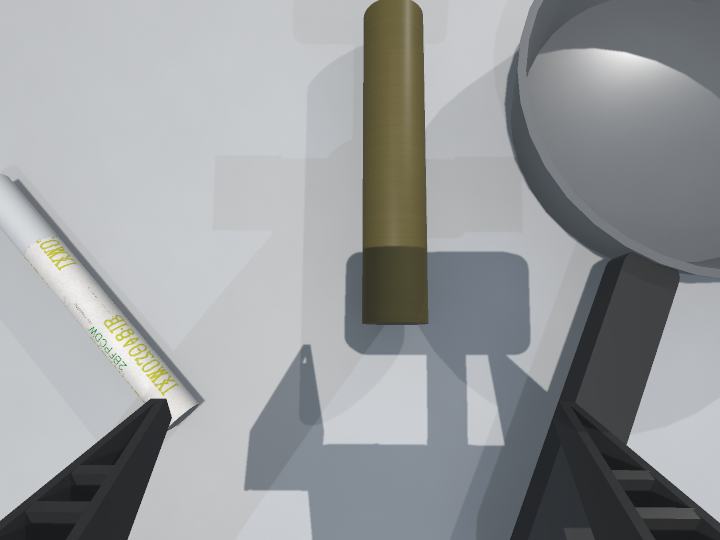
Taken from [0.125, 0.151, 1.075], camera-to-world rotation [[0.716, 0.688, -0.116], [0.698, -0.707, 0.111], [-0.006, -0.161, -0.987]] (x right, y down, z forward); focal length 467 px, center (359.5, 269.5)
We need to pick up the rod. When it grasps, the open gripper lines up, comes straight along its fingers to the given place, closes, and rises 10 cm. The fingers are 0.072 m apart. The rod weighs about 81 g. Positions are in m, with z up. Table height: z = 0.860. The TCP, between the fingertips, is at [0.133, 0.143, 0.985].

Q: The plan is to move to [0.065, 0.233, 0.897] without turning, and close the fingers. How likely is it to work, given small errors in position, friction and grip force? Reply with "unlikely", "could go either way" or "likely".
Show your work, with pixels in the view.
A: Open fingertips: [308, 98] and [484, 99]
Their height above the table: 0.037 m
Way in: clear.
Between the pads: nothing. They close 0.009 m short of it.
Answer: unlikely

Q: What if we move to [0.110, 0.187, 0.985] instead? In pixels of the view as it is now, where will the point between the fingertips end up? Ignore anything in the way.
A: [434, 164]

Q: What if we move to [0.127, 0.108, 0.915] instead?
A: [274, 447]
